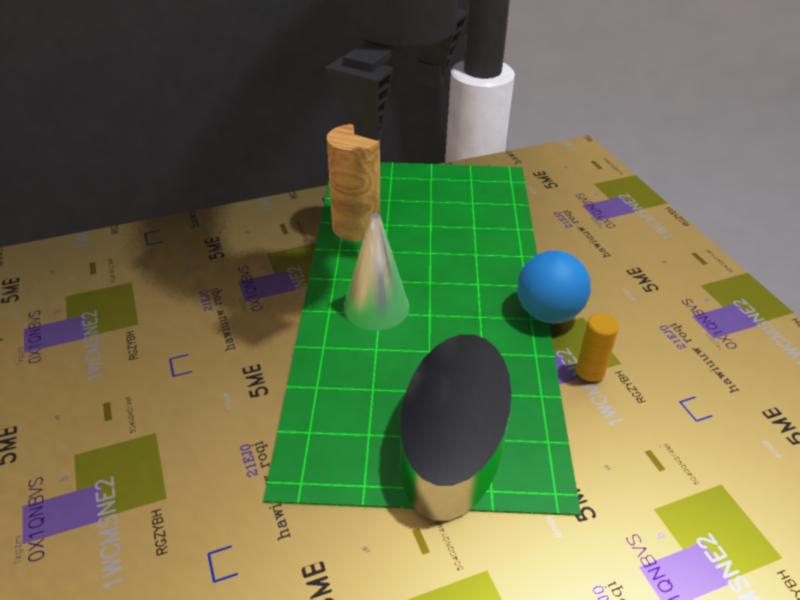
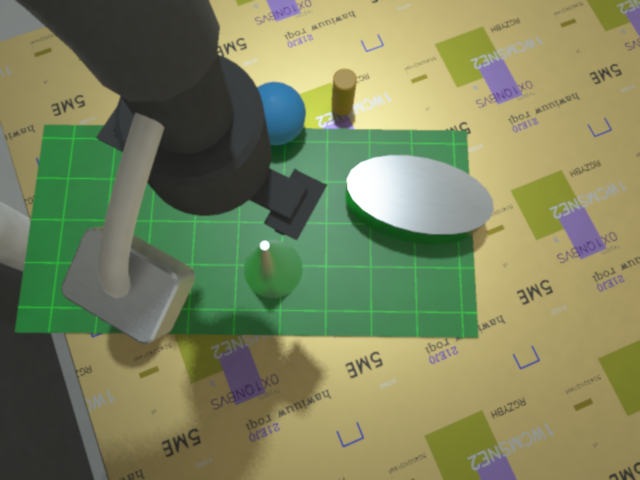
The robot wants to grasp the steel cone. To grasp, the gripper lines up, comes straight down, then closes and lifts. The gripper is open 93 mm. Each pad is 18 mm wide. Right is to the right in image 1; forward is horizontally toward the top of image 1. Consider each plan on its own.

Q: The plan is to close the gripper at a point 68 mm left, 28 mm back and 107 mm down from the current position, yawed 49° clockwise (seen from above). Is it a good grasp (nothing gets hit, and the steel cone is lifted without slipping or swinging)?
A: No

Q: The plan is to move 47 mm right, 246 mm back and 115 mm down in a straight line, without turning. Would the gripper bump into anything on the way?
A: No
